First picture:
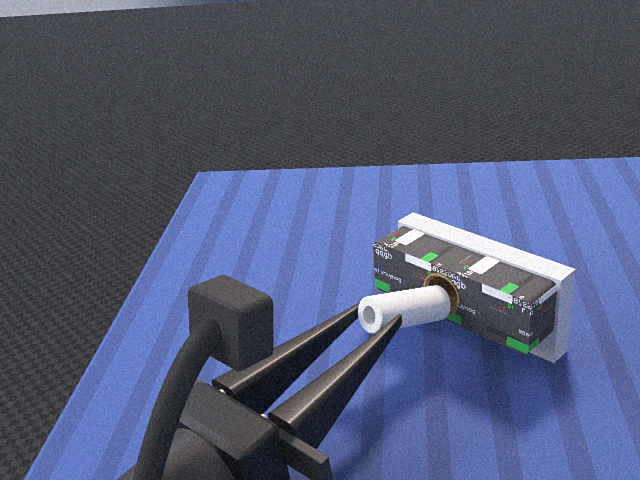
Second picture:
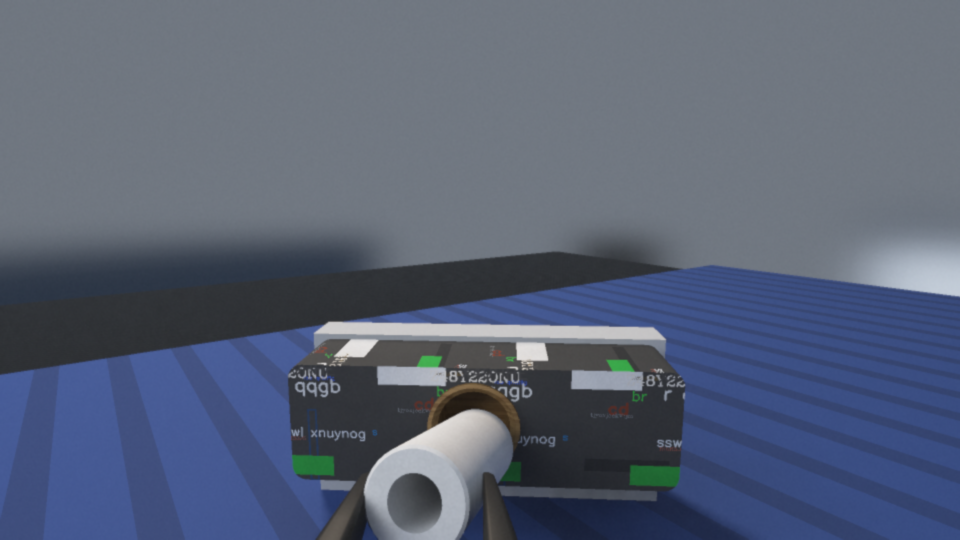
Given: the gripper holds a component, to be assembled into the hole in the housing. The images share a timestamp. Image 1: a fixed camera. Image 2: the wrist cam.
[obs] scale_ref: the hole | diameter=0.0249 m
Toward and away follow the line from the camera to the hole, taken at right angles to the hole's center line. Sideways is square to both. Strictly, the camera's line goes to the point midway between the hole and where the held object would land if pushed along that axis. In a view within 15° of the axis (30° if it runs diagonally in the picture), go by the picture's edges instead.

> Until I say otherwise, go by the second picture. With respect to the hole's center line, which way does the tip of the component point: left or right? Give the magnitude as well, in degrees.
11° right

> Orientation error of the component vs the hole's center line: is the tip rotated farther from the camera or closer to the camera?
farther

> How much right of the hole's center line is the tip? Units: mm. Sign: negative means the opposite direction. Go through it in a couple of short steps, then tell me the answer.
Tip at (476, 447), hole at (473, 428)
Gap along the axis ≈ 5.7 mm
Pushed straight in, it lands at (477, 439)
Its miss has a component of 5.3 px right
Scale that way ≈ 2.94 px/mm
Offset = 5.3 / 2.94 = 1.8 mm
Answer: +1.8

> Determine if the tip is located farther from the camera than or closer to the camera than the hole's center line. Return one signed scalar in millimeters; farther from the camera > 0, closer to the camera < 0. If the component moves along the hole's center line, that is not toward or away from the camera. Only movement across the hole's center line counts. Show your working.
The second picture: tip at (476, 447), hole at (473, 428)
The first picture: tip at (437, 302), hole at (441, 294)
Let g be the gap along the axis, d the offset away from the second picture's camera, and s the offset to the right in the second picture
s ≈ 1.8 mm
In the second picture it looks 5.6 mm out along the axis: 0.43 g + 0.9 d - 0.01 s = 5.6
In the first picture it looks 5.5 mm out along the axis: 0.75 g + 0.54 d - 0.39 s = 5.5
Solving: g = 5.8 mm, d = 3.5 mm
Answer: +3.5
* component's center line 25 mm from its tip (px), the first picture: (411, 307)
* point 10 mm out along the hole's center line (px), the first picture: (432, 300)
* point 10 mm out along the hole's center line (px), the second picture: (471, 442)
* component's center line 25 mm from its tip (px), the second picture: (457, 464)
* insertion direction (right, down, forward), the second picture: [0.06, -0.16, 0.99]
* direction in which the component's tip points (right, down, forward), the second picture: [0.21, 0.13, 0.97]
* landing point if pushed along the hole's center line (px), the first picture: (442, 299)

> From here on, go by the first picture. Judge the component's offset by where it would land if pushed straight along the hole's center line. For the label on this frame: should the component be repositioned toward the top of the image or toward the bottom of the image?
Top

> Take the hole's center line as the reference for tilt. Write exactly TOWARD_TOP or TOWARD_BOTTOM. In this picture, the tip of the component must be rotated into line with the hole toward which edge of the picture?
TOWARD_TOP

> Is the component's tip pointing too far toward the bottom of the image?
Yes
